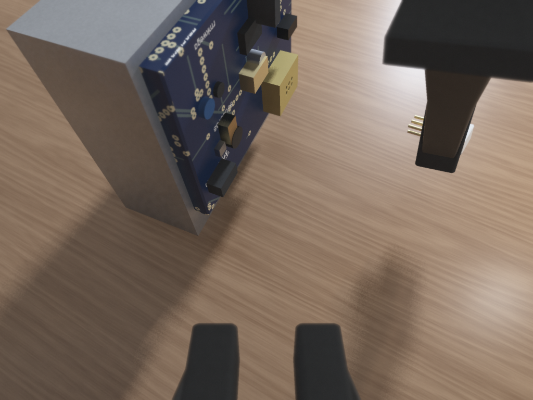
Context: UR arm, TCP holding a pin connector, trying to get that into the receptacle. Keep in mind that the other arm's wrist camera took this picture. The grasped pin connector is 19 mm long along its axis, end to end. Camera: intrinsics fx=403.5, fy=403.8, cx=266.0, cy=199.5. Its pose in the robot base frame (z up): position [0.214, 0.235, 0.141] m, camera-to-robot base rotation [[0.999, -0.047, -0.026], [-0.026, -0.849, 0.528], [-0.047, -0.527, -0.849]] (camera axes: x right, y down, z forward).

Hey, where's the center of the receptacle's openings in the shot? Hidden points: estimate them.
[289, 86]
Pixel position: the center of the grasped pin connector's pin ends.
[411, 123]
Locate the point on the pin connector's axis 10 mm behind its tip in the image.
[440, 132]
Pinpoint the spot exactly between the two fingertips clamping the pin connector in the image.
[441, 142]
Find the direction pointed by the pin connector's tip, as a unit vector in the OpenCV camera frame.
[-0.80, -0.37, 0.48]
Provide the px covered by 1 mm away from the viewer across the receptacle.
0.8
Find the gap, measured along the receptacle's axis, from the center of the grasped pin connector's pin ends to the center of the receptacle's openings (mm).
45.6
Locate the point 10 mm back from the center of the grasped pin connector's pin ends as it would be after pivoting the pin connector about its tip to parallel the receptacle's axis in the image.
[440, 132]
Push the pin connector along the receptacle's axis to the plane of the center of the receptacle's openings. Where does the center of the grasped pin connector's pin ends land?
[289, 90]
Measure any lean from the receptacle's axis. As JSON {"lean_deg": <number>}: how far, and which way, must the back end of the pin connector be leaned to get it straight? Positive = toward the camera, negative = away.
{"lean_deg": -15}
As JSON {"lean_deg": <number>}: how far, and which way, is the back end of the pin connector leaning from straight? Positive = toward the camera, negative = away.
{"lean_deg": 15}
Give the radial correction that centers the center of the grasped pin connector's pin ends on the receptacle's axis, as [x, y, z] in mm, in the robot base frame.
[-0.2, -0.5, 2.7]
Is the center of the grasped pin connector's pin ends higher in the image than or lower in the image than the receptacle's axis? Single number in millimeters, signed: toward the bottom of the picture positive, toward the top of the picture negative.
1.6
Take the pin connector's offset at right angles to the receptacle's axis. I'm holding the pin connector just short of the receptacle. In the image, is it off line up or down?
down
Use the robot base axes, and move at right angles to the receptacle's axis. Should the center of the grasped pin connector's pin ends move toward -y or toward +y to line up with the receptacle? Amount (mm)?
0.5 mm -y
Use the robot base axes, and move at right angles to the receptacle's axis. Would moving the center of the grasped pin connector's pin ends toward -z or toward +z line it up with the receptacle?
+z
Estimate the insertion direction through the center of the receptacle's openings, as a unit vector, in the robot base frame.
[-0.90, 0.43, 0.00]
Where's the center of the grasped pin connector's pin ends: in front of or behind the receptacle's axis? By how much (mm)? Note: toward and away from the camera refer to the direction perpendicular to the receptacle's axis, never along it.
2.3 mm behind
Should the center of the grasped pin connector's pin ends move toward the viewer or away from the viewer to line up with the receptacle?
toward
